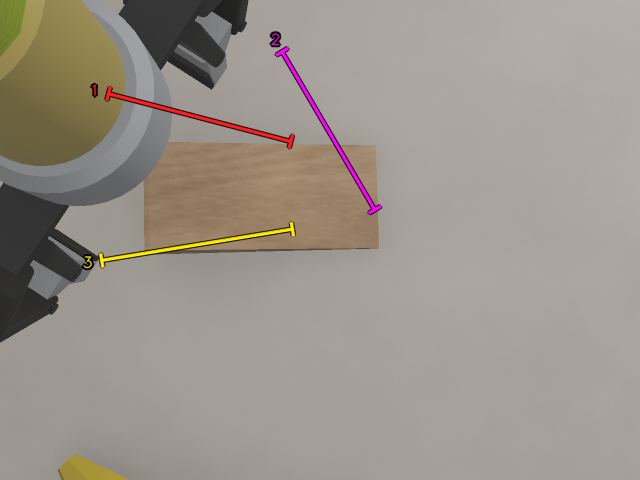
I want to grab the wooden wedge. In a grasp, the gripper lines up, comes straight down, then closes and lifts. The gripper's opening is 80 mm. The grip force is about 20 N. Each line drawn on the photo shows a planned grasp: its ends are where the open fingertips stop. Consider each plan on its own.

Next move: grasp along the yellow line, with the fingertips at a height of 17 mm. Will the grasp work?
No

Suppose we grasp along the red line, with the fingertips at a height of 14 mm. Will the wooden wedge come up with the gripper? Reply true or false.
false
